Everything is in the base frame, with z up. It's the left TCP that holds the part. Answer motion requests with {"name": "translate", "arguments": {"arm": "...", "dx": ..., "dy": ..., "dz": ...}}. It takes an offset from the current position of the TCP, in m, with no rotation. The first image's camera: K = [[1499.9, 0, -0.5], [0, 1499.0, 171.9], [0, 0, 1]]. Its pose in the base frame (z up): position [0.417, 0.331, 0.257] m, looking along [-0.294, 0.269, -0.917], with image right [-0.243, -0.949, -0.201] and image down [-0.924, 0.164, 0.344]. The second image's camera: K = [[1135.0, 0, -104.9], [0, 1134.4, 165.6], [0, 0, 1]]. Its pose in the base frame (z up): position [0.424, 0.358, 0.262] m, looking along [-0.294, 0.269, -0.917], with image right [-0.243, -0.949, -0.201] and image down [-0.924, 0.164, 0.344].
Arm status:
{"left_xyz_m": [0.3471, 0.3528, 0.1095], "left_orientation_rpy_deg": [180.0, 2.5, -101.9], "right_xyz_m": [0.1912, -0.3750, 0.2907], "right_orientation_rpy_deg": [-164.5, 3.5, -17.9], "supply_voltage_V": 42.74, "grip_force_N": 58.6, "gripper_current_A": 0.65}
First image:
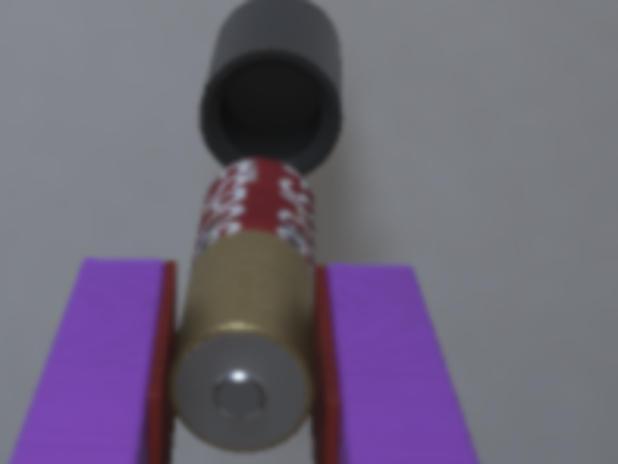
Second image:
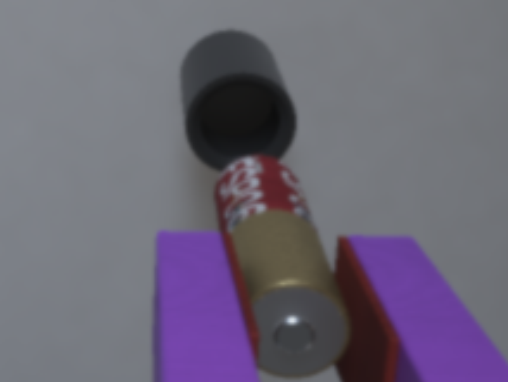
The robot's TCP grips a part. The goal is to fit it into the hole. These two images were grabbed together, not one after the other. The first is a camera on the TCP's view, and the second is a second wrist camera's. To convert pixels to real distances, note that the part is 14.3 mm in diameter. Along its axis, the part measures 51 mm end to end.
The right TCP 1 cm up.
{"name": "translate", "arguments": {"arm": "right", "dx": 0.0000, "dy": 0.0000, "dz": 0.0100}}
